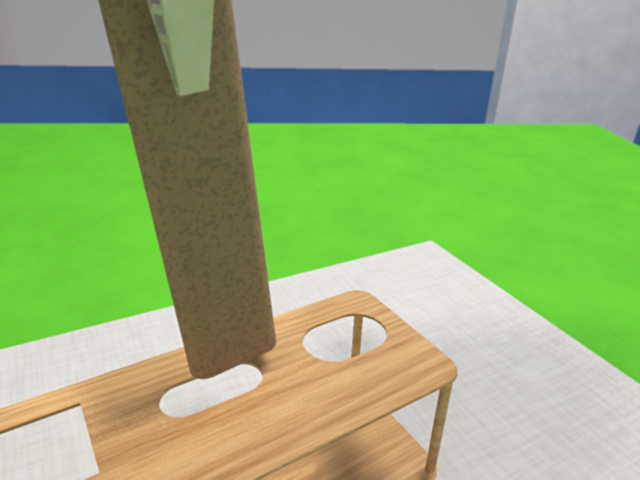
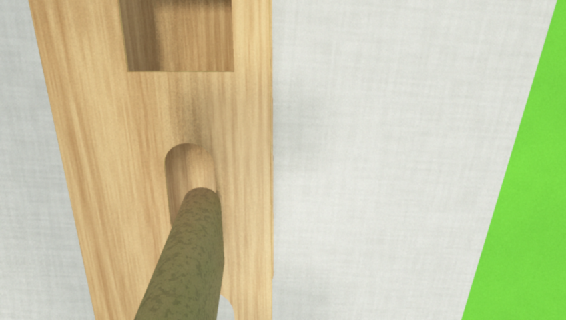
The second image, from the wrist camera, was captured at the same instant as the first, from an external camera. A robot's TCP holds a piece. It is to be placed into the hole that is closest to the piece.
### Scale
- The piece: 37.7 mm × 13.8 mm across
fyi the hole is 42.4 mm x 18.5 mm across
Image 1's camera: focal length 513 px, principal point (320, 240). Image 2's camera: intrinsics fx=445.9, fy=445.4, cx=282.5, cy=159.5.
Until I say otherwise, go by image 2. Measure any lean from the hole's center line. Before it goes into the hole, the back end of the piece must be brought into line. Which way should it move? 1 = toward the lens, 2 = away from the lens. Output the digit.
2
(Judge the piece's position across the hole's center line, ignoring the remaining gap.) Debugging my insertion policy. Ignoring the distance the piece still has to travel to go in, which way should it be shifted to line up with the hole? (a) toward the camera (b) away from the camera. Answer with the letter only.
a
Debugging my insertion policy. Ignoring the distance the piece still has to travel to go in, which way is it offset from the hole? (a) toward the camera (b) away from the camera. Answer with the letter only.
b
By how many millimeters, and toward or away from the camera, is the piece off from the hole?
9.7 mm away from the camera.
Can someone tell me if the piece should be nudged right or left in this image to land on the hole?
It should be nudged left.
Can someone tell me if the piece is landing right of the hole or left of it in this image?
It's landing right of it.
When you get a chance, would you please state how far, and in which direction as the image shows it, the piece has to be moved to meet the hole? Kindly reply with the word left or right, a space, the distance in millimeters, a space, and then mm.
left 8.8 mm
